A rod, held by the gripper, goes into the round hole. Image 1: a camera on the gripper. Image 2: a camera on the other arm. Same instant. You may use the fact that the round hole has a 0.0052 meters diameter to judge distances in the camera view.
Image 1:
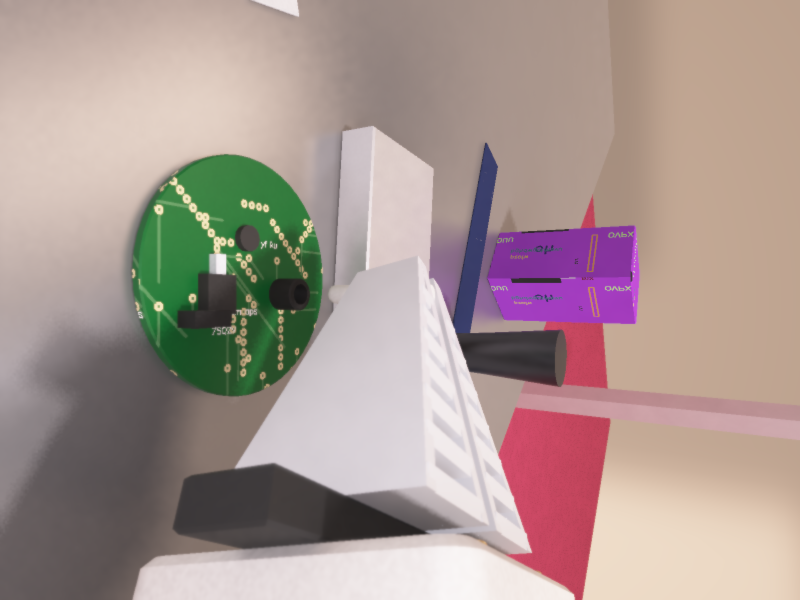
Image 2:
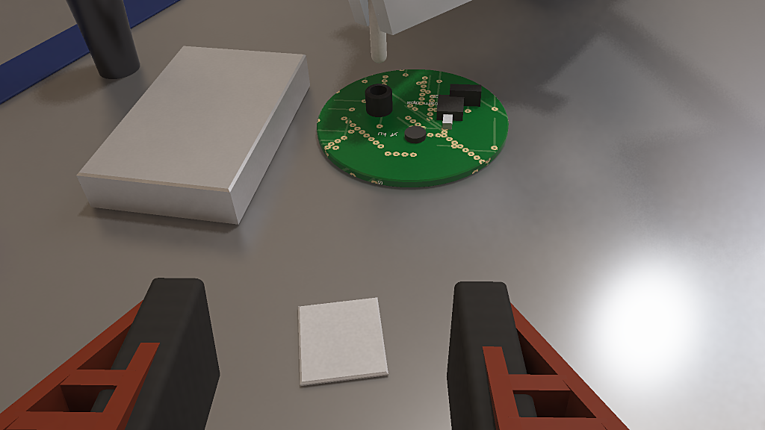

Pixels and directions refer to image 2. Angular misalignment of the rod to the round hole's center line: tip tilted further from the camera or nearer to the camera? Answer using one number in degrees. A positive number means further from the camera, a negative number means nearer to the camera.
0
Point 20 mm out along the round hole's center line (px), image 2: (375, 28)
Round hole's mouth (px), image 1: (300, 294)
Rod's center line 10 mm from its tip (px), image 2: (377, 30)
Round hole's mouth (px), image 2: (378, 90)
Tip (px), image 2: (379, 62)
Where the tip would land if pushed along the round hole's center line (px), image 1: (298, 294)
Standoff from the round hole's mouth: 9.6 mm
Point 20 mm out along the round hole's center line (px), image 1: (367, 294)
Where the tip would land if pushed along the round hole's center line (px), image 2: (380, 90)
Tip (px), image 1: (329, 294)
